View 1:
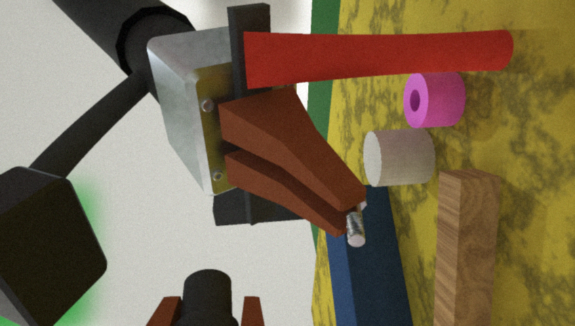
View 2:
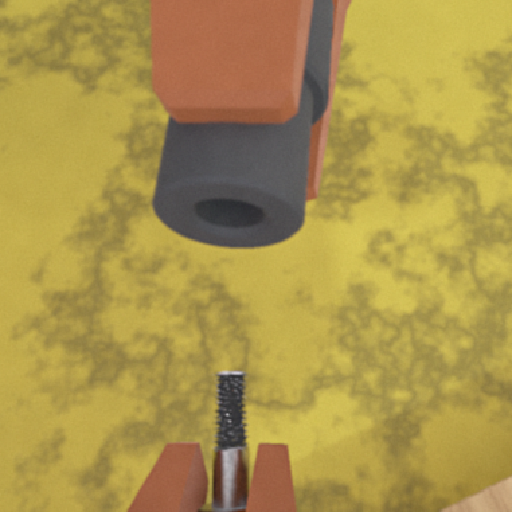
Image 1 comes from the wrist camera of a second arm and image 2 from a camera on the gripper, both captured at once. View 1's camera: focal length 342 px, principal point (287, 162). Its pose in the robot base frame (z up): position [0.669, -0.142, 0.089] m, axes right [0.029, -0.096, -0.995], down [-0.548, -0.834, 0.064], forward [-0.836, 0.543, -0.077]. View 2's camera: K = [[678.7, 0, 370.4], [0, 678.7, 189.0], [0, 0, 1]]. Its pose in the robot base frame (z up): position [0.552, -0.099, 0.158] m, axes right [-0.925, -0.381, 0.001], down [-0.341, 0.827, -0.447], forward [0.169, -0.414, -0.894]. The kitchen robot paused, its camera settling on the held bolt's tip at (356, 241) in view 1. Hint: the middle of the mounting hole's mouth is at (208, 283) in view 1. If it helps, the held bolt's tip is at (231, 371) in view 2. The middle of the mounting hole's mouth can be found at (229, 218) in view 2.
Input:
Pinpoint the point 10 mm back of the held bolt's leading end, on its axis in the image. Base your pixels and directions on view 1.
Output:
(354, 217)
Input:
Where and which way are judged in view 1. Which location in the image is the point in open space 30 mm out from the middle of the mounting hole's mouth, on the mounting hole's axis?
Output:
(210, 209)
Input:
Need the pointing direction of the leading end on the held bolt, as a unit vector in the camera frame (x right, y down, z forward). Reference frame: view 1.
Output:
[-0.10, 0.52, -0.85]
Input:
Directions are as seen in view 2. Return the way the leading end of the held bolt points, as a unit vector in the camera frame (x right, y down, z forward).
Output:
[-0.05, -0.96, 0.26]
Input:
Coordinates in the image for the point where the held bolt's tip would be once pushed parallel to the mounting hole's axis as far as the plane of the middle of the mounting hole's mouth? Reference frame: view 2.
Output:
(232, 359)
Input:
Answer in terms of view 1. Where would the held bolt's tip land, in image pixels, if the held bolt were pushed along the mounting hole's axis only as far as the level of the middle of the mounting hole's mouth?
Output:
(358, 245)
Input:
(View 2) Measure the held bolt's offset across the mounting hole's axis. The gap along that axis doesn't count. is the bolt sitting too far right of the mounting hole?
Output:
yes
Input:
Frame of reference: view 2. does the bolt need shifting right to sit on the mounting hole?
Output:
no
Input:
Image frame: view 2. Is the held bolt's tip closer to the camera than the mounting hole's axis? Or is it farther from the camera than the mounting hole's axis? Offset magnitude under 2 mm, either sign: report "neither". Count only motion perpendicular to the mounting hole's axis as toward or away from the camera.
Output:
farther
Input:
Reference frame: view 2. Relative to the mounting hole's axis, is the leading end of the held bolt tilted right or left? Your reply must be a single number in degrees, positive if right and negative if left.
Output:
-7
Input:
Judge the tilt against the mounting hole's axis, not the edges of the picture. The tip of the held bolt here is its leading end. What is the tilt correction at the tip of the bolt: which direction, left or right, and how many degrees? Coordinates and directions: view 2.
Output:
Right, 7°
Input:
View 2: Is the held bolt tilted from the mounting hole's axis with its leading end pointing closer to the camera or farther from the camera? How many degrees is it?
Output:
13° closer
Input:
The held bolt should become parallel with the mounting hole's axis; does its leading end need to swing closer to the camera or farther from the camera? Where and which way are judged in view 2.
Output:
farther
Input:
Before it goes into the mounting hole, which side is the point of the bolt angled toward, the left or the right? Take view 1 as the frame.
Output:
It's angled toward the left.
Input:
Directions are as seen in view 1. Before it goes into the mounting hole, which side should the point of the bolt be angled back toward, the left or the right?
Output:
It should be angled back toward the right.
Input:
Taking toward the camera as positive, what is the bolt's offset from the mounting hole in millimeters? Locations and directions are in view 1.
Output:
3 mm
